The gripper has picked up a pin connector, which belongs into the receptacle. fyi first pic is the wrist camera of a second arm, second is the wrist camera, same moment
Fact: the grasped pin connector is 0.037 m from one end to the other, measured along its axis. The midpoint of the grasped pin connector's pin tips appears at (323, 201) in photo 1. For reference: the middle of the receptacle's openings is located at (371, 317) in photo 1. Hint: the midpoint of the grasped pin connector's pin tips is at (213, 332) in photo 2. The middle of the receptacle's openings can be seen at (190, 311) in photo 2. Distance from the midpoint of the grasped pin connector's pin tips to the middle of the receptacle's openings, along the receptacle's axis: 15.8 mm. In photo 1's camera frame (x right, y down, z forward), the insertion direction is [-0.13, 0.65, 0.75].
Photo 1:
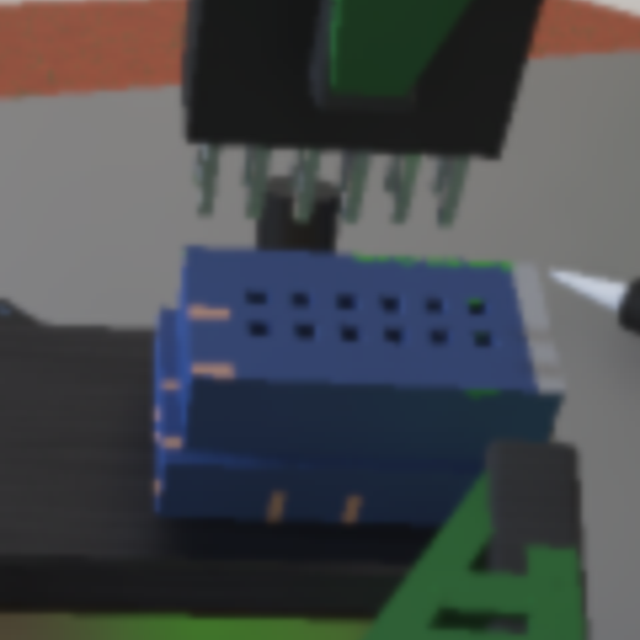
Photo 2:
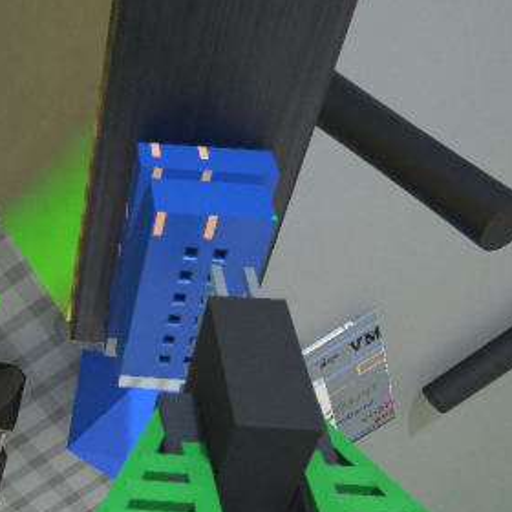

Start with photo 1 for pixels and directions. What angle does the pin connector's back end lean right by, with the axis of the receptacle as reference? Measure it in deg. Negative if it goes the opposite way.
0
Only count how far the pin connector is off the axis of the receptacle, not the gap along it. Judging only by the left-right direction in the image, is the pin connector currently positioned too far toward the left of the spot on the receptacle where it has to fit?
Yes
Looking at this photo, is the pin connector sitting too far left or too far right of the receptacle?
It's sitting too far left.
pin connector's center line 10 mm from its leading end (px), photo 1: (337, 124)
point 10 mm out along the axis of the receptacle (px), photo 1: (387, 250)
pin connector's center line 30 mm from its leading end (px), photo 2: (240, 465)
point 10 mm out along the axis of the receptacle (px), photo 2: (196, 345)
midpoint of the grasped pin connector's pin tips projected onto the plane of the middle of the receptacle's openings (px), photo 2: (202, 277)
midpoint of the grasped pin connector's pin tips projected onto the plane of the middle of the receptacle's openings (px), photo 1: (302, 310)
